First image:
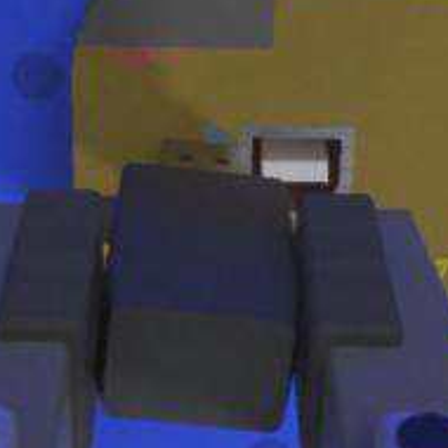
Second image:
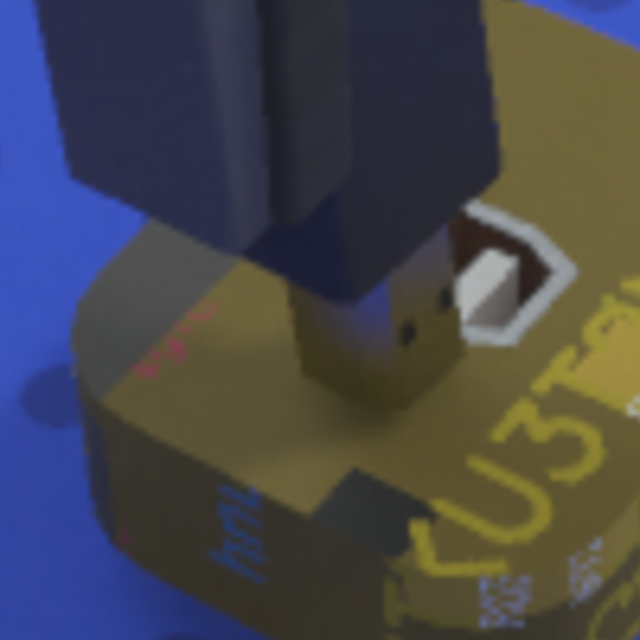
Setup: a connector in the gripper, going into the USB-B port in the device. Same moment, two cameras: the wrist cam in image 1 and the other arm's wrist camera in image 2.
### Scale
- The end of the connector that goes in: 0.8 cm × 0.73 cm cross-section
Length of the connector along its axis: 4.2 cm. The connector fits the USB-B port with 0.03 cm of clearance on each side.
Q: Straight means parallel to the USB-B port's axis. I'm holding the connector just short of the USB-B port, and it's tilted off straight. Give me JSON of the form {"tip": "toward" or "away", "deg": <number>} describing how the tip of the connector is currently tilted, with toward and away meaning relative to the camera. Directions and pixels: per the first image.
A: {"tip": "away", "deg": 7}
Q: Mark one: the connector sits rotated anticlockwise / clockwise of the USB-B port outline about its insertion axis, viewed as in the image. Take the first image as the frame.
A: clockwise
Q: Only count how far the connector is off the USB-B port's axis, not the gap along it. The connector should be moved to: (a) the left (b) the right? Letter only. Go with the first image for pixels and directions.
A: b
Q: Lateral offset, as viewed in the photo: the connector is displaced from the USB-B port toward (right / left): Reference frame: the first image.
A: Left
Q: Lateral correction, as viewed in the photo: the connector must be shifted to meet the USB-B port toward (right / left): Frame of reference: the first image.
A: Right
